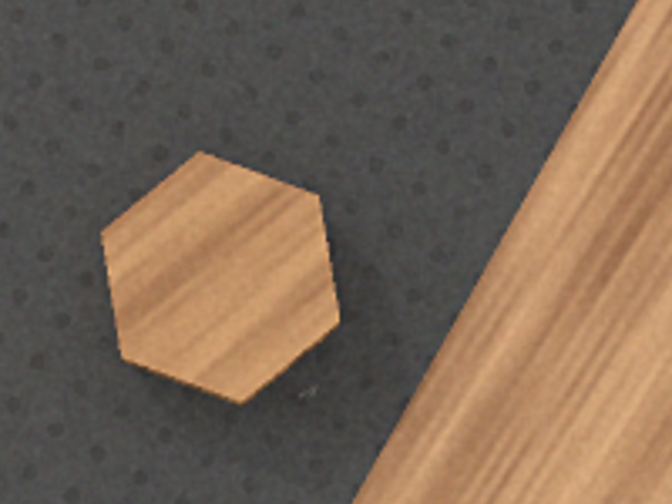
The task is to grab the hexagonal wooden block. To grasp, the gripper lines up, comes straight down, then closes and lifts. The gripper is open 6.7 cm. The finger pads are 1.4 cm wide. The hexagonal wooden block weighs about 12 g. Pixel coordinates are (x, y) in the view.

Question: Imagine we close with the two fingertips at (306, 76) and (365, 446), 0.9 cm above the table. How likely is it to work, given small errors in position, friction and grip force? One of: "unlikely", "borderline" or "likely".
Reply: borderline
